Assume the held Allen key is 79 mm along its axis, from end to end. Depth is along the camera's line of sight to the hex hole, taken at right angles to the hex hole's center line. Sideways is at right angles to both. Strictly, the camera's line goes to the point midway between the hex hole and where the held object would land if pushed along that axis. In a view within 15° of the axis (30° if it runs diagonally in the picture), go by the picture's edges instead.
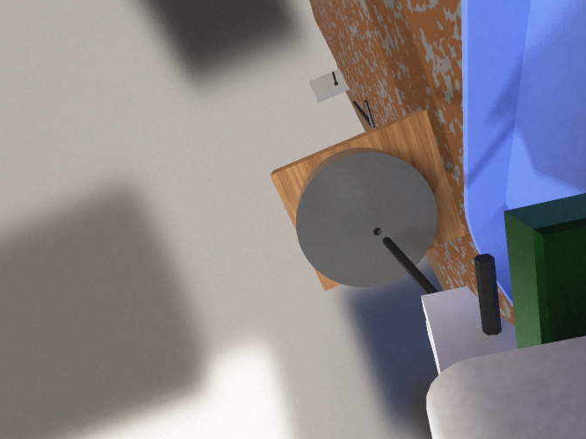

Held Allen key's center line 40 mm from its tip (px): (424, 284)

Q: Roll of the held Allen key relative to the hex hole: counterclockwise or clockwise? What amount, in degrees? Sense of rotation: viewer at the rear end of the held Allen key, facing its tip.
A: Can't tell exactly from this view: probably between 21° clockwise and 11° counterclockwise. A closer look or another angle would help.
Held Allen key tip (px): (386, 240)
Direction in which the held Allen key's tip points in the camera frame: [-0.17, -0.27, 0.95]
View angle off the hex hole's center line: 23°
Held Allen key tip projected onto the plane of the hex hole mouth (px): (382, 232)
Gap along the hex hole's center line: 9 mm

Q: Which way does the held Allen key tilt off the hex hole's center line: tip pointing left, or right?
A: Left

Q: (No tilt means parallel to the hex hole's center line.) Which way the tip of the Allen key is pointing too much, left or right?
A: It points too much to the left.

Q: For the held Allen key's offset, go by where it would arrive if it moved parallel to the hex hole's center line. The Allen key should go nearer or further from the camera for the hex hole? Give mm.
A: Nearer, 2 mm.

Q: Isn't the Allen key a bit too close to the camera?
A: No
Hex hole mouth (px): (377, 231)

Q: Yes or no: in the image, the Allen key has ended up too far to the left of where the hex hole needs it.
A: No
